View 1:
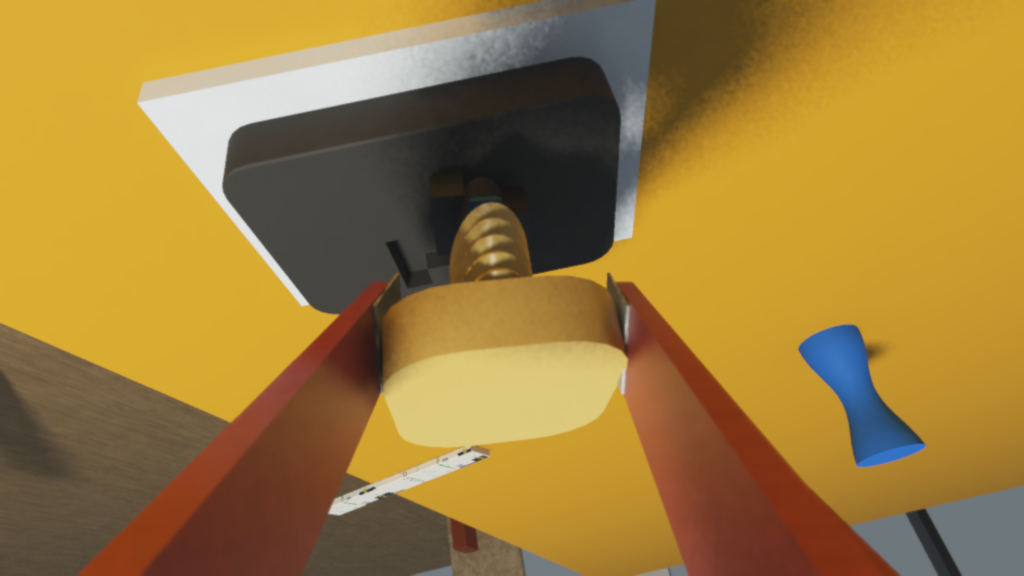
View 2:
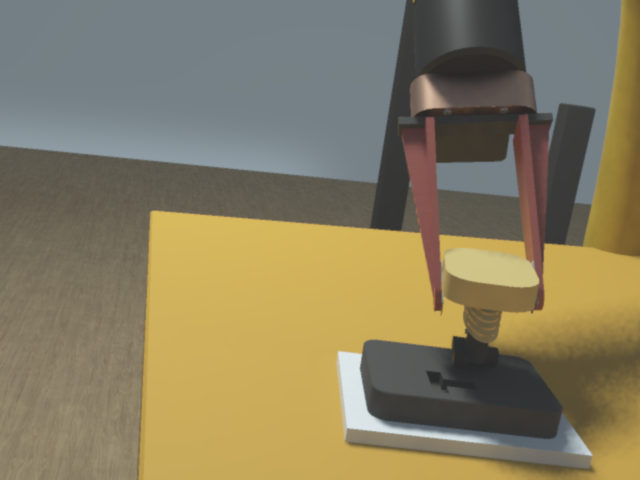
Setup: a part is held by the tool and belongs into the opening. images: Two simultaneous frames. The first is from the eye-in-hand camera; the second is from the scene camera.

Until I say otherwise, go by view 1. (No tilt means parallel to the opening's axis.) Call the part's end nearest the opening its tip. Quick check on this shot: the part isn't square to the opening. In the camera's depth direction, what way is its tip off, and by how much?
Toward the camera, 3°
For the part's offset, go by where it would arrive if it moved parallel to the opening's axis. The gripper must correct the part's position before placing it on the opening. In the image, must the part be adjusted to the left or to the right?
To the left
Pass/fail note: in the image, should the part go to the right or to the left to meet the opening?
To the left
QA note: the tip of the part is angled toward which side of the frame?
Right
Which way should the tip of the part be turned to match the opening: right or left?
Left
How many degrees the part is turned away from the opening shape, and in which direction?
9° clockwise
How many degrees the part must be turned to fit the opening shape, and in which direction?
9° counterclockwise
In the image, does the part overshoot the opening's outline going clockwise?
Yes.
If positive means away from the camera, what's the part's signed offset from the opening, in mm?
-27.4 mm
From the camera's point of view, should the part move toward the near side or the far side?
Toward the far side.
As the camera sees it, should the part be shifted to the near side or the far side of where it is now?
the far side
